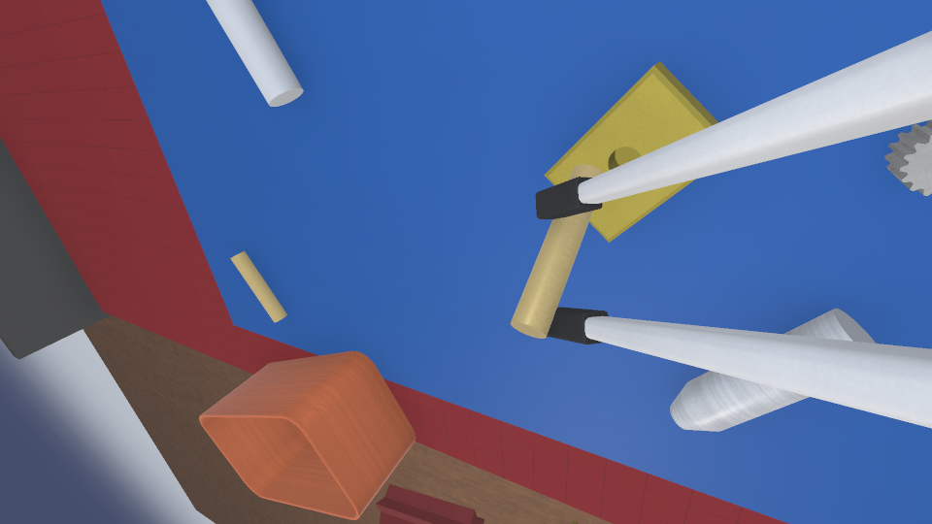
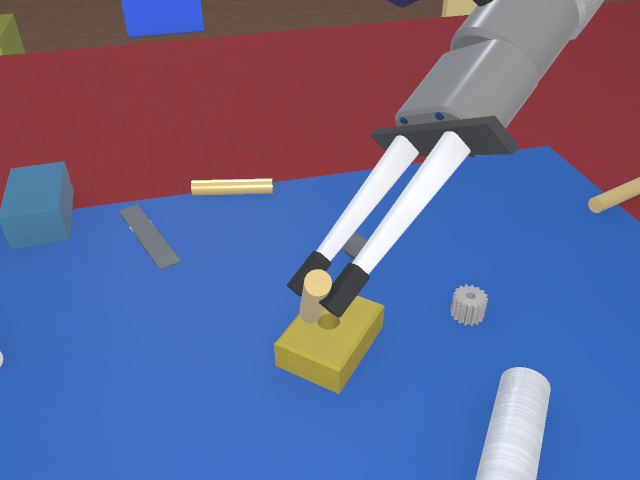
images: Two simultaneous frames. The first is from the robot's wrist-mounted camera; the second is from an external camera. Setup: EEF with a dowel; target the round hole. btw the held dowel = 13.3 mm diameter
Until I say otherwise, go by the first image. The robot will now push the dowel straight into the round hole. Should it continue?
No. Tilt the dowel's rear end 34° toward the top of the picture, pivoting on its tip. Shift the dowel 12 mm right and 3 mm toward the top of the picture. Then push it straight in.
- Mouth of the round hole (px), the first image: (624, 163)
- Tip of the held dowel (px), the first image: (588, 175)
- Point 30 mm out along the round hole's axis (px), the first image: (610, 184)
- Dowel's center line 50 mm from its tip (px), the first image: (547, 281)
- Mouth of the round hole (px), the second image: (328, 321)
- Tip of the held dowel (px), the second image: (310, 311)
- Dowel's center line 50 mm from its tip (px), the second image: (315, 292)
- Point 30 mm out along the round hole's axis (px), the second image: (328, 284)
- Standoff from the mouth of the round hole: 13 mm
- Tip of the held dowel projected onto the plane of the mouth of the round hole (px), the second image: (310, 327)
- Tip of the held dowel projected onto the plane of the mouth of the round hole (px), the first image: (595, 166)
